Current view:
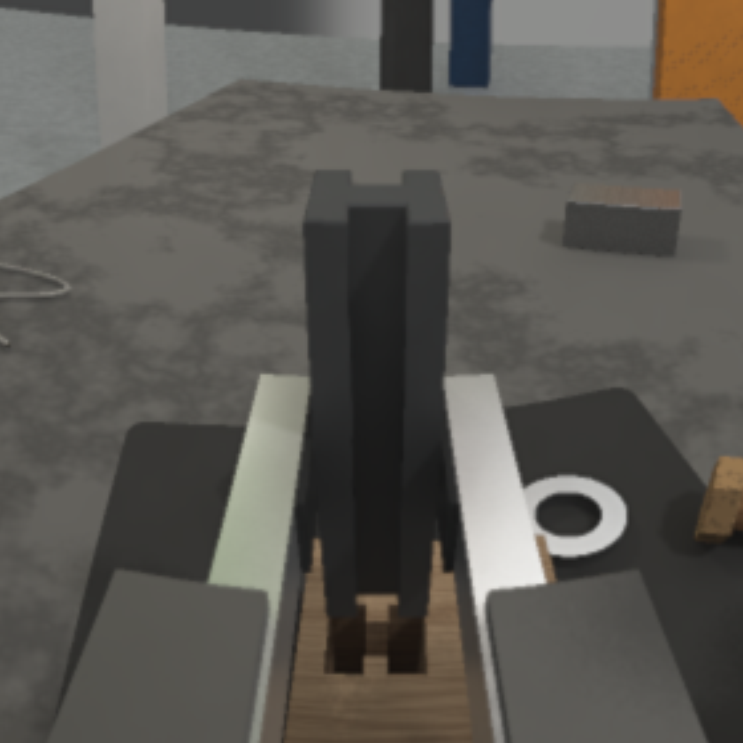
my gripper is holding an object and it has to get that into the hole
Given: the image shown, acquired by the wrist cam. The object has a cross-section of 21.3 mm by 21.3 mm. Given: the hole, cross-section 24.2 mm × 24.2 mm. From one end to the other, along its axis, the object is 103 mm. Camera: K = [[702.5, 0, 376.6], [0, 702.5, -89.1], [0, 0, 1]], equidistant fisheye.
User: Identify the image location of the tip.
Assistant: (377, 583)
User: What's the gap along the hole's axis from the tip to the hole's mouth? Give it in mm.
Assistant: 30 mm
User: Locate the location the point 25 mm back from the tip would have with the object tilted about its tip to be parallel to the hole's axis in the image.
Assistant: (377, 520)
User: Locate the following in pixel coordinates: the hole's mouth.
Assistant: (376, 638)
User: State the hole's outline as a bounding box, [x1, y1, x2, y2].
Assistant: [323, 603, 427, 675]
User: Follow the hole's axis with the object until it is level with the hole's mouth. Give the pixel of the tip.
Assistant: (376, 643)
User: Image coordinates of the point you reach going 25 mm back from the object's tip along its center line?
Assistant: (377, 520)
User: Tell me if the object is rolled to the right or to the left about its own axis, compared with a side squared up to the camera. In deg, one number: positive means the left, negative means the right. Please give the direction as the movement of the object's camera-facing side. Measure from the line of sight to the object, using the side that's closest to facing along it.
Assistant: 0
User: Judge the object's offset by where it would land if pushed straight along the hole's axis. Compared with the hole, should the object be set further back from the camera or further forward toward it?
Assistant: Further back
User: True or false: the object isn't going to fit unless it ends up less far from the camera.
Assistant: False
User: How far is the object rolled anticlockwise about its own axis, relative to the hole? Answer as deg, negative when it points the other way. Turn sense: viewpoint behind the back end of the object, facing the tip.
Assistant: 1
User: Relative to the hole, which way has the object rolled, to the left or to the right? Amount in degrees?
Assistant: right, 1°
